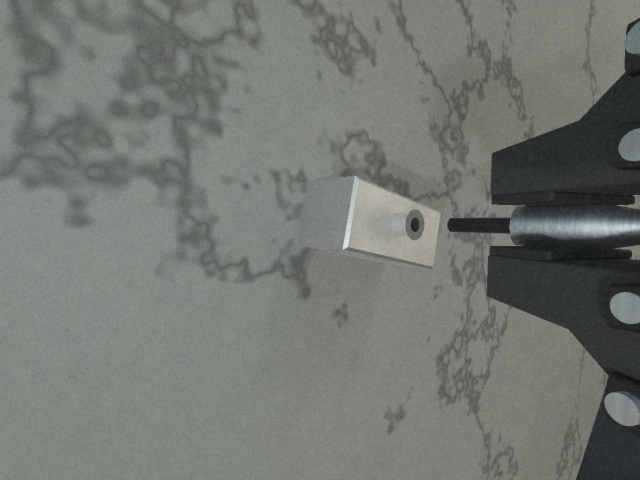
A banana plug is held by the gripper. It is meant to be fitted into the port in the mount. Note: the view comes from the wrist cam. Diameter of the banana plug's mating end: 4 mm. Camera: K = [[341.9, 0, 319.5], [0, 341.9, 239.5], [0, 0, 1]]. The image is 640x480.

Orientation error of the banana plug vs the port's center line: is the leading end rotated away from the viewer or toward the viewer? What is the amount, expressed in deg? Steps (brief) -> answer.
Leading end at (449,224)
30 mm back along its center line: (578,226)
If it were straight, that would be at (578,226)
The difference has a component of 0.0 px away from the viewer
At about 1.4 px/mm, that's 0.0 / 1.4 = 0.0 mm
Its back end leans asin(0.0 / 30) = 0° that way
So: 0°
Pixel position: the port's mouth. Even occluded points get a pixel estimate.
(415,224)
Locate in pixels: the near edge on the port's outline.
(410,224)
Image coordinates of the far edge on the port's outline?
(419,224)
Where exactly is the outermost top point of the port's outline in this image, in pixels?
(415,217)
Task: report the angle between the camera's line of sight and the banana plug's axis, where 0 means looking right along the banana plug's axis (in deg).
60°
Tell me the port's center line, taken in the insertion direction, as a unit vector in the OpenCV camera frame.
[-0.63, -0.05, 0.78]
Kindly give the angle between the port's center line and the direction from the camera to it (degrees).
55°
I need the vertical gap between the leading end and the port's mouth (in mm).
11.6 mm
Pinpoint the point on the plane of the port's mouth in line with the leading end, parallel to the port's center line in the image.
(414,224)
